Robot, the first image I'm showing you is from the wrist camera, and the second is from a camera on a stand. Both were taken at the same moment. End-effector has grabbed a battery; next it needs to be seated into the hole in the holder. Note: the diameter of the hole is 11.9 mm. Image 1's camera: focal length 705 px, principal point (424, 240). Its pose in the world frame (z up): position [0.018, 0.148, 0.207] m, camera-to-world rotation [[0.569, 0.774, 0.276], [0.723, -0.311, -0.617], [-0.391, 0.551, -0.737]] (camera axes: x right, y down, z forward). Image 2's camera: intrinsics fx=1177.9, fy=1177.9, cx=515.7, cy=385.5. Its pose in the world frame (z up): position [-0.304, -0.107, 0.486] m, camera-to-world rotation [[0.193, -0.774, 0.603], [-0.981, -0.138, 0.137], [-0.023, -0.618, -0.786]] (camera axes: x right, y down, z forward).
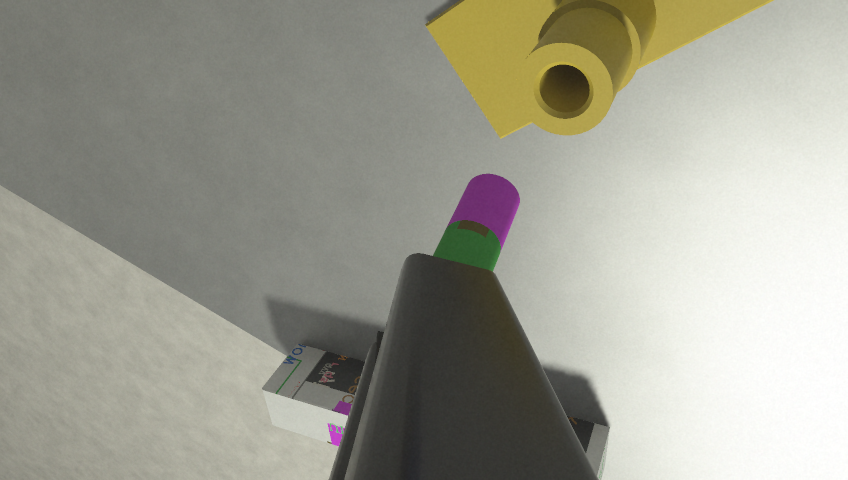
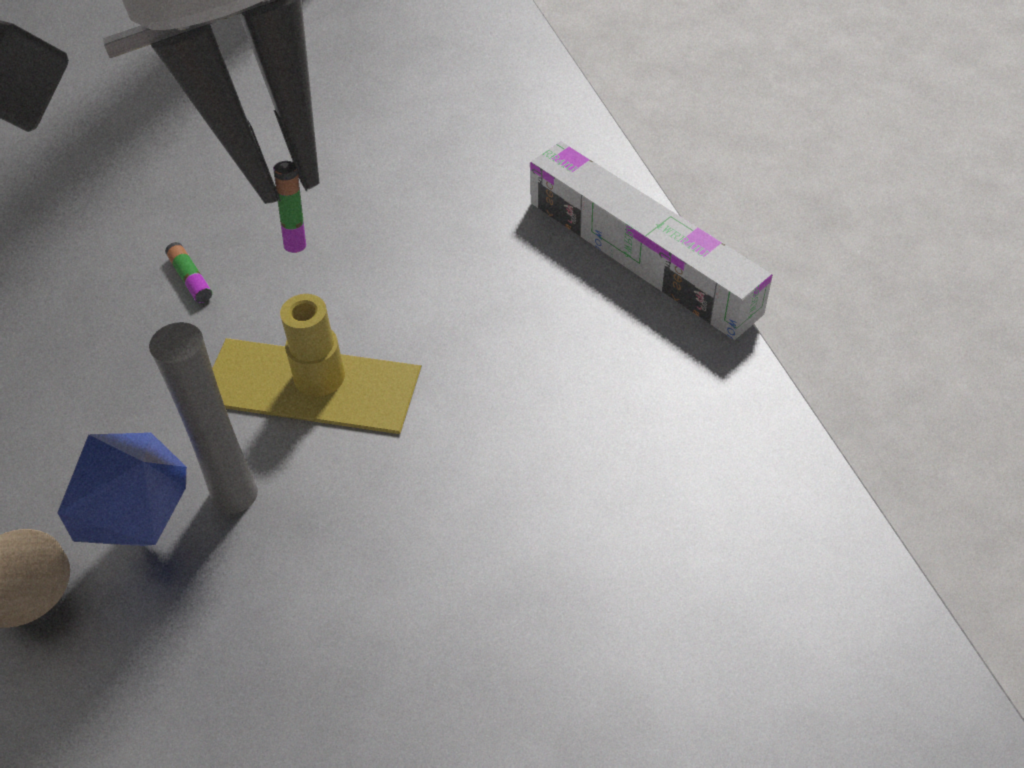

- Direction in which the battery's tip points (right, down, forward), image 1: [0.34, -0.66, 0.67]
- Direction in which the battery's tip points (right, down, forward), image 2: [-0.03, 0.71, 0.71]
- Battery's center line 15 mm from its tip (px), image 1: (470, 247)
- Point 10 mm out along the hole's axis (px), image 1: (551, 108)
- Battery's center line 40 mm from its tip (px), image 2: (286, 174)
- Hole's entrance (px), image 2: (303, 310)
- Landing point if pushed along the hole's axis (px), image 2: (310, 310)

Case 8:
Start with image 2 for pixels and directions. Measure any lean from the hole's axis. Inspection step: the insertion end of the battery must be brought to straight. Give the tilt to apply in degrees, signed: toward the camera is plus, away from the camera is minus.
-5.7°

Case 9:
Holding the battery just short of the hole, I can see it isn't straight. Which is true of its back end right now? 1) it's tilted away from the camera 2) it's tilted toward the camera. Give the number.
1
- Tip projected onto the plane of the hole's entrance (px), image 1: (553, 100)
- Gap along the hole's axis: 44 mm
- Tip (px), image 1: (493, 194)
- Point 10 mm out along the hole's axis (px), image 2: (299, 296)
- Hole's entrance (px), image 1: (563, 90)

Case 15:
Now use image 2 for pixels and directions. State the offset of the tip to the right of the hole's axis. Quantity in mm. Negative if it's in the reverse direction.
+3

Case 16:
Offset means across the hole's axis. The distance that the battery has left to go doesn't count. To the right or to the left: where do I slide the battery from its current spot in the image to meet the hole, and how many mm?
To the left, 3 mm

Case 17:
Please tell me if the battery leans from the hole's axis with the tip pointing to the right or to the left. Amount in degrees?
Left, 5.0°

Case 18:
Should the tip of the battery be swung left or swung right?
It should be swung right.
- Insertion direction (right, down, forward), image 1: [0.39, -0.55, 0.74]
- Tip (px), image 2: (295, 246)

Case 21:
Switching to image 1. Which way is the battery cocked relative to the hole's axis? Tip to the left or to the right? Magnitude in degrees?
Left, 3.1°

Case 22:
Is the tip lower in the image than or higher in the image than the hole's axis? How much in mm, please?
Lower, 3 mm

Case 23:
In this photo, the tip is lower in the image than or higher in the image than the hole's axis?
Lower
